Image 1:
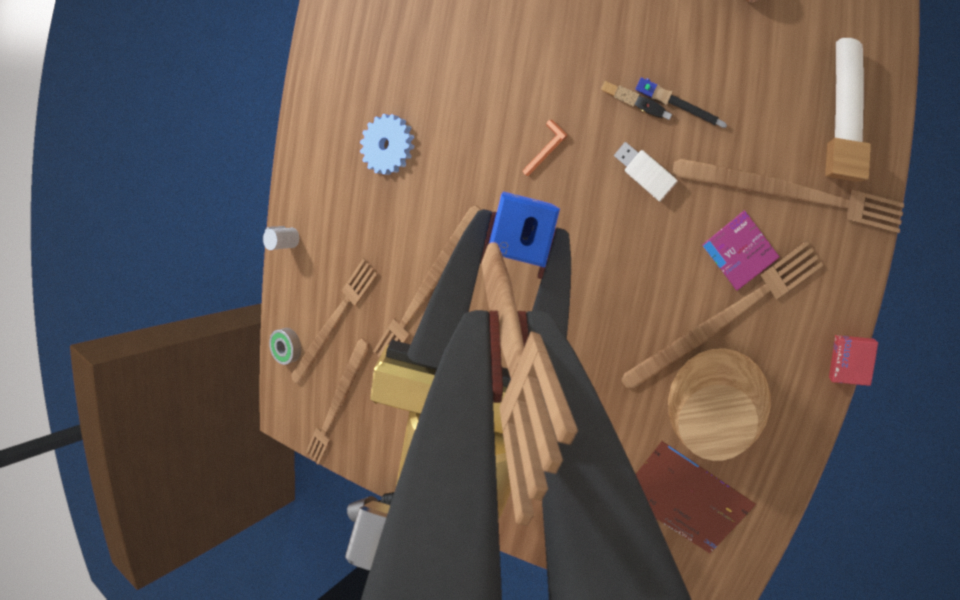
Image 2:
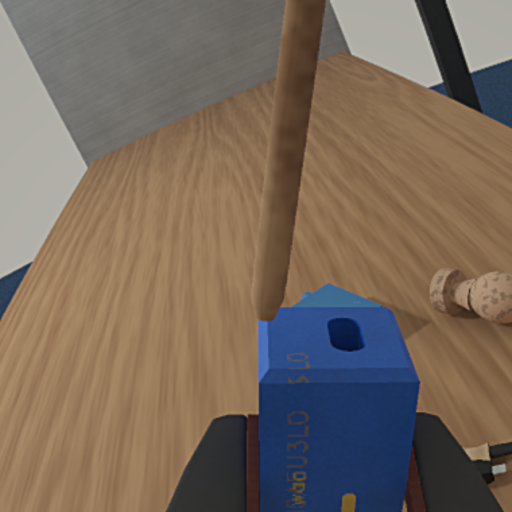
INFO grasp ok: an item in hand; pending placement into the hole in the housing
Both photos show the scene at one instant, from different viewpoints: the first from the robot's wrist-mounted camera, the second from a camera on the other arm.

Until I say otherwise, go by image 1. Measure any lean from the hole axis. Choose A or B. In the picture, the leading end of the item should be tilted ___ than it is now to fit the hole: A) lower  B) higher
A
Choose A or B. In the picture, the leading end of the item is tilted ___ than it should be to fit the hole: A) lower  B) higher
B
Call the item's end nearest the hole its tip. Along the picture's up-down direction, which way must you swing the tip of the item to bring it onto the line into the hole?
Downward
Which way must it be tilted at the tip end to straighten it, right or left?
right
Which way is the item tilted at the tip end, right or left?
Left
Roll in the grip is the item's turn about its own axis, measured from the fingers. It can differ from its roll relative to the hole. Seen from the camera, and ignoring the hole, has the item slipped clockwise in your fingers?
Yes
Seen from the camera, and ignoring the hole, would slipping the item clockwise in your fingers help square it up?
No
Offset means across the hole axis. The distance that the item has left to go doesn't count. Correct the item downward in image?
No
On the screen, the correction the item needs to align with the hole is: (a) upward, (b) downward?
(a) upward
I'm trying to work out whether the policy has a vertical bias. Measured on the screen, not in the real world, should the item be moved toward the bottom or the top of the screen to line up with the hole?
Top
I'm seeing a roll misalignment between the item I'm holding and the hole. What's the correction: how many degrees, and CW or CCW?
6° CCW
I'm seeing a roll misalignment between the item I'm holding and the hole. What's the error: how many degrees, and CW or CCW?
6° CW
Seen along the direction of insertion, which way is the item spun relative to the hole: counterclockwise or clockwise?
It's spun clockwise.
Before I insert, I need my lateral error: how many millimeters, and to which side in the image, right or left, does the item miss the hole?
16.7 mm, left
